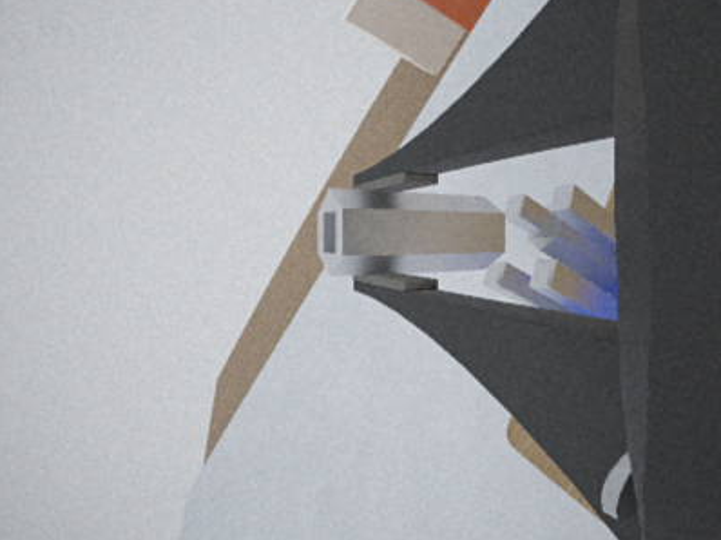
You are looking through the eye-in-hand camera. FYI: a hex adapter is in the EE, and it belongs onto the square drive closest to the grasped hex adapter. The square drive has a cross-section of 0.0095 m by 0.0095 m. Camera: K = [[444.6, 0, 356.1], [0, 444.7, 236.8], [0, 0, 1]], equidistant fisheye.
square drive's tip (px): (541,272)
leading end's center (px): (485,233)
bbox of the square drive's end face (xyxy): [529, 260, 552, 284]
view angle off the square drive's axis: 48.3 deg
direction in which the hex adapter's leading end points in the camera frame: [0.93, 0.00, 0.37]
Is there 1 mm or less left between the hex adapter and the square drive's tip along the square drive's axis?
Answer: no
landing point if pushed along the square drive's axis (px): (547,269)
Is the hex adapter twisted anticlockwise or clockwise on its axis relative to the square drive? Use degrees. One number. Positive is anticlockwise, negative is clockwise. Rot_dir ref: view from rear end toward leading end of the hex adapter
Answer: -3.7
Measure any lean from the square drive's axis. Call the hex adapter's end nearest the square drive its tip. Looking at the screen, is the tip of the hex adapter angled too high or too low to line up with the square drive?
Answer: Too high
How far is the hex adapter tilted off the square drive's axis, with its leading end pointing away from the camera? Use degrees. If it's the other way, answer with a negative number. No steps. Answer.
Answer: +9.2
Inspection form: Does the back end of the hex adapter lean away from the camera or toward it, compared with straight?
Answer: The back end leans 9.2° toward the camera.
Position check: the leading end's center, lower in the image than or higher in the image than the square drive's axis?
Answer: higher
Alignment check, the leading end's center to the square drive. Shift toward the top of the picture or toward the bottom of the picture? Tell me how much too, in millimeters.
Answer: 2 mm down
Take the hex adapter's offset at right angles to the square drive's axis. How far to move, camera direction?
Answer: 2 mm away from the camera.
